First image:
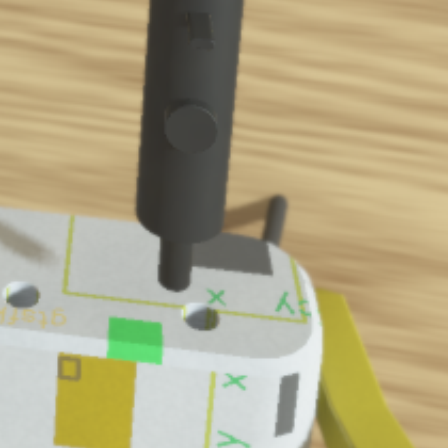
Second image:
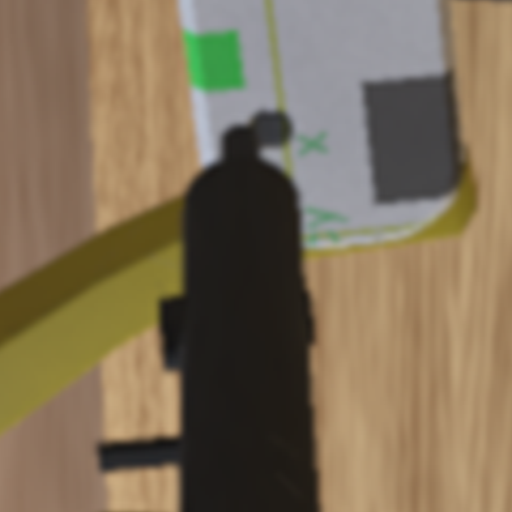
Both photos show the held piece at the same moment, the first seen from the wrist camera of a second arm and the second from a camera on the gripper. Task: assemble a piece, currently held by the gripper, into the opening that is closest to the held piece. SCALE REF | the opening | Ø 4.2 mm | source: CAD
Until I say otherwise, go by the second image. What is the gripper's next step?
Shift the piece 2.7 mm right and 3.3 mm farther from the camera. Then guide it straight in.
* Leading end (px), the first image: [173, 280]
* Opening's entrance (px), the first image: [200, 316]
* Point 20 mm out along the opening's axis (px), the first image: [214, 162]
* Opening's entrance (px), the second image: [270, 128]
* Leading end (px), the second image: [240, 141]
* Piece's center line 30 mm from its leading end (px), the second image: [246, 397]
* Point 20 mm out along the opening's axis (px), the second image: [278, 281]
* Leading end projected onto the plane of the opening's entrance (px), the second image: [239, 97]
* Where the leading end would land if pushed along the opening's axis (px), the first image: [170, 328]

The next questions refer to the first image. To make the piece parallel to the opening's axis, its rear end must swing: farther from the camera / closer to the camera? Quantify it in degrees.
0°

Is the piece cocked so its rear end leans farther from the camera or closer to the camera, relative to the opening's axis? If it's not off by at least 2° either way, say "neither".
neither
